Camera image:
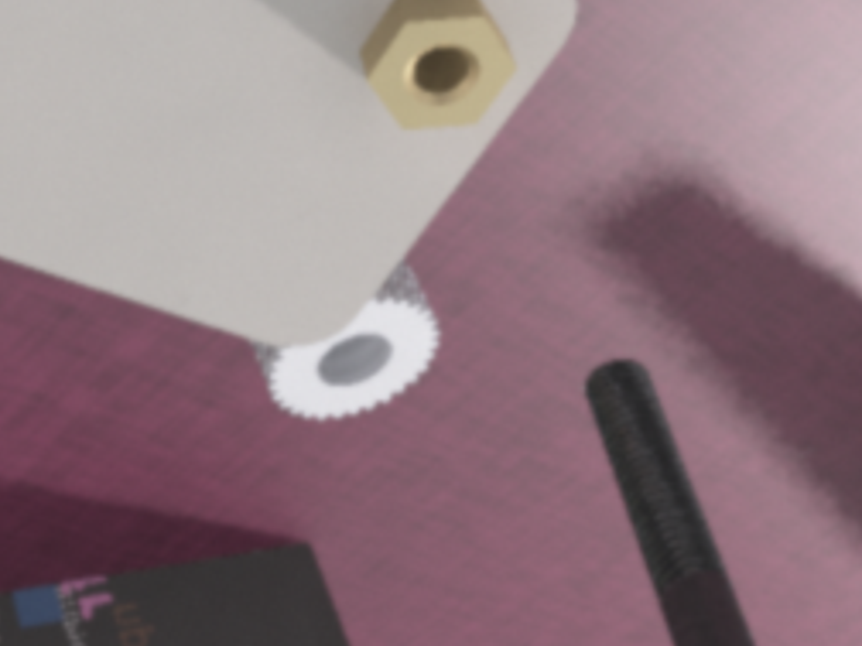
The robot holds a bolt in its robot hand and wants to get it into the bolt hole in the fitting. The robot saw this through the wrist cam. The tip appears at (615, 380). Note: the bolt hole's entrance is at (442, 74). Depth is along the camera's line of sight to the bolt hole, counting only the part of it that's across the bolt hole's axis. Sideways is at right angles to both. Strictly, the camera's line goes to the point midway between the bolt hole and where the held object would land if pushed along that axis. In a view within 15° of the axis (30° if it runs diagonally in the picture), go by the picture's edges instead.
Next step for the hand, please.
Move the bolt 6.1 mm left and 5.9 mm closer to the camera. Then push it straight in.
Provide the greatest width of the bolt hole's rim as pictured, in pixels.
59 px
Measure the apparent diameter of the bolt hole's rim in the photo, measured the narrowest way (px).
46 px
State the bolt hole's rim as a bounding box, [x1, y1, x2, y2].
[413, 50, 471, 98]
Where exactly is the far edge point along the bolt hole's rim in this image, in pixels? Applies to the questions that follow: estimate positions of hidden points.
(450, 96)
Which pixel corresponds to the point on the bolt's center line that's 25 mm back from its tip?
(703, 615)
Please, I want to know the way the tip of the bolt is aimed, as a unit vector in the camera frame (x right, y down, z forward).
[-0.08, -0.61, 0.79]
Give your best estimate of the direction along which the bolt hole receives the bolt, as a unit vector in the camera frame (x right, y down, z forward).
[-0.08, -0.61, 0.79]
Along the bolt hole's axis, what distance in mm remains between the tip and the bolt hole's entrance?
42.5 mm
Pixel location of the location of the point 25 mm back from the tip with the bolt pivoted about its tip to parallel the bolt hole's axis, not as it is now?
(703, 615)
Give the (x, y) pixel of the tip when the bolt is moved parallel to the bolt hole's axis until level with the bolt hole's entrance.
(511, 97)
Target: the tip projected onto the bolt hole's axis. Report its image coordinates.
(533, 357)
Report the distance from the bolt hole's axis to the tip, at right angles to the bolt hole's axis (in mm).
8.5 mm
